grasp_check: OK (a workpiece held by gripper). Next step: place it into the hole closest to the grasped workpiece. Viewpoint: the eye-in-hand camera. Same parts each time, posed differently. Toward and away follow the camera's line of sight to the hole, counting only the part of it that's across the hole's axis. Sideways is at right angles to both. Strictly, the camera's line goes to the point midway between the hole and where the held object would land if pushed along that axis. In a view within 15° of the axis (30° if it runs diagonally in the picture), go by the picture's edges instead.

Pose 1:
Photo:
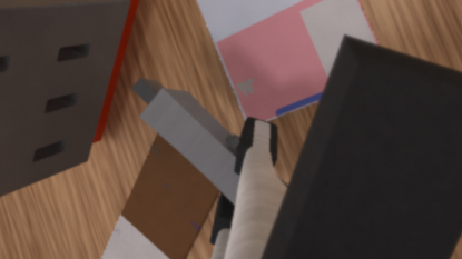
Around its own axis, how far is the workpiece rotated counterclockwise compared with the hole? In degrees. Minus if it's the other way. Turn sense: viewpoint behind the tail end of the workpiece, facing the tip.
-19

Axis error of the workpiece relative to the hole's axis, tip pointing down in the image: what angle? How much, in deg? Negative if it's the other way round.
-12

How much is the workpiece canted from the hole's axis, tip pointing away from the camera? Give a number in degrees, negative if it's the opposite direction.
-8
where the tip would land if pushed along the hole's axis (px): (85, 50)
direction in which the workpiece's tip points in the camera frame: [-0.74, -0.59, 0.31]

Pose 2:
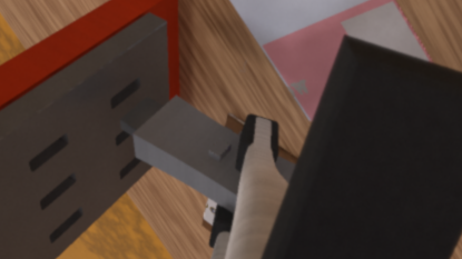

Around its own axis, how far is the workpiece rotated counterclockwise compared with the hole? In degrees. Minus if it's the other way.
1

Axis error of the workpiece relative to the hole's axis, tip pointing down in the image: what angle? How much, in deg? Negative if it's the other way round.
0

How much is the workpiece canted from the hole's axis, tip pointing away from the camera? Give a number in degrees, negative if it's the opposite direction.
0
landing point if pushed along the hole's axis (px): (116, 101)
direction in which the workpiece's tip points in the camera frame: [-0.84, -0.38, 0.40]
